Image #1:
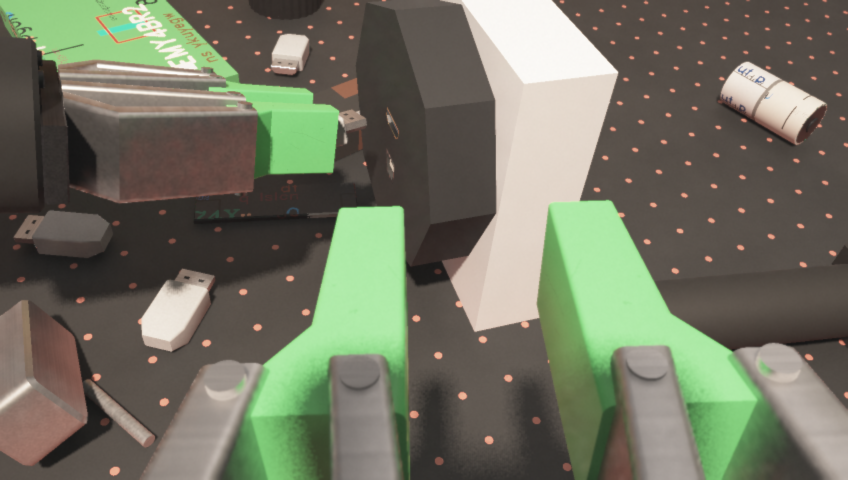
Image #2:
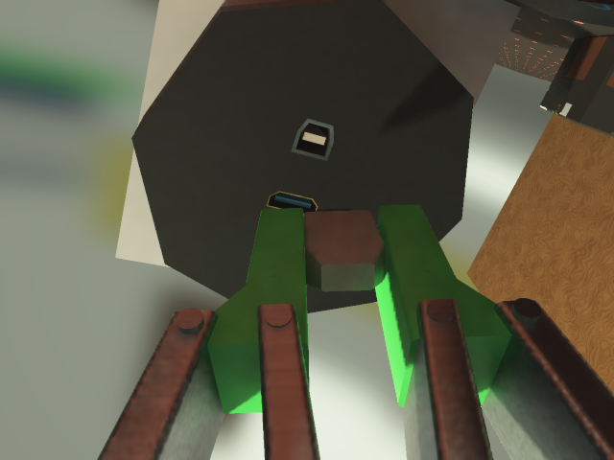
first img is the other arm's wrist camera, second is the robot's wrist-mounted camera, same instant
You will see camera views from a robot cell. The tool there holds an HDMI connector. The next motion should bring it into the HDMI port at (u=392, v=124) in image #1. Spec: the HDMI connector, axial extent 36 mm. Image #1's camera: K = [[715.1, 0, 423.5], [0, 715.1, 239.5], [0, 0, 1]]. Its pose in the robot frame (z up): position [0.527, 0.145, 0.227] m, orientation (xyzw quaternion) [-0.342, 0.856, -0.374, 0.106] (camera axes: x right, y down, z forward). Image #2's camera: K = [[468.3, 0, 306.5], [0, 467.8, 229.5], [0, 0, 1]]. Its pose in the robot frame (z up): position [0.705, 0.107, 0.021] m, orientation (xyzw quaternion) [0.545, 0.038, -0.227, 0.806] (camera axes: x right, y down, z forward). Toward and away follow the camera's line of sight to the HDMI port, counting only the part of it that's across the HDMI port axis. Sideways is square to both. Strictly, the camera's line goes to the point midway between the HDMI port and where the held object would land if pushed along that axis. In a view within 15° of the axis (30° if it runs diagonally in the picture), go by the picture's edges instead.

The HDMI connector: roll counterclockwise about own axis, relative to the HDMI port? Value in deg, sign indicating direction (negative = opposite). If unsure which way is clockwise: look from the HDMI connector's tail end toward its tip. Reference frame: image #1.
+19
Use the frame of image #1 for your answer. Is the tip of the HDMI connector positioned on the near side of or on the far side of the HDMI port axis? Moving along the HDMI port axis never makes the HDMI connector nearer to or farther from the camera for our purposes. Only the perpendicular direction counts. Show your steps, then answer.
Image #1: tip at [360, 119], HDMI port at [392, 124]
Image #2: tip at [334, 216], HDMI port at [293, 203]
Let g be the gap along the axis, d the offset away from image #1's camera, and s the offset downward in image #1
s ≈ -3.5 mm
In image #1 it looks 11.8 mm out along the axis: 0.97 g + 0.25 d = 11.8
In image #2 it looks 9.7 mm across the axis (right is positive): 1.0 d - 0.03 s = 9.7
Solving: g = 9.7 mm, d = 9.6 mm
=> far side
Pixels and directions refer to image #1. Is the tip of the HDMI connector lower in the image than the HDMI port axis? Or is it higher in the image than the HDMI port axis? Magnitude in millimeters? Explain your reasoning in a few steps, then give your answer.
Tip at [360, 119], HDMI port at [392, 124]
Gap along the axis ≈ 9.7 mm
Pushed straight in, it lands at [384, 116]
Its miss has a component of 9.5 px toward the top of the picture
Scale that way ≈ 2.7 px/mm
Offset = 9.5 / 2.7 = 3.5 mm
=> higher, 3.5 mm
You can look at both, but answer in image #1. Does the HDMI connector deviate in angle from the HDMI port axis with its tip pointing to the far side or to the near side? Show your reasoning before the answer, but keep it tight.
If it were straight, the HDMI connector would be seen about 78° from end-on
It's seen about 72° from end-on
Its tail end leans 78 - 72 = 6° to the near side, so its tip points to the far side
=> far side
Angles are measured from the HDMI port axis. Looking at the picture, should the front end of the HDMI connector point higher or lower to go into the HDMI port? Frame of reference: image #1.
lower
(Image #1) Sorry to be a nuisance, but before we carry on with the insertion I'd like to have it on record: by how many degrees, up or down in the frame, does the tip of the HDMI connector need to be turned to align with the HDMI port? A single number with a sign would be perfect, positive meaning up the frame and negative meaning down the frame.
-8°
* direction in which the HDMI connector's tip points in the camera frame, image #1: [0.89, -0.31, 0.34]
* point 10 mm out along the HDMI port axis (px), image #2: [298, 218]
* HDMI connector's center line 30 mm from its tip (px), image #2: [345, 264]
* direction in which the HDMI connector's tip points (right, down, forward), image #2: [-0.02, -0.39, 0.92]
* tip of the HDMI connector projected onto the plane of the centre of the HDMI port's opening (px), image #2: [327, 201]
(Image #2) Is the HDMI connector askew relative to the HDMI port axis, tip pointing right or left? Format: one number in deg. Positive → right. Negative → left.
+6
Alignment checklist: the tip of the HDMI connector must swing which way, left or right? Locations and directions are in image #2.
left
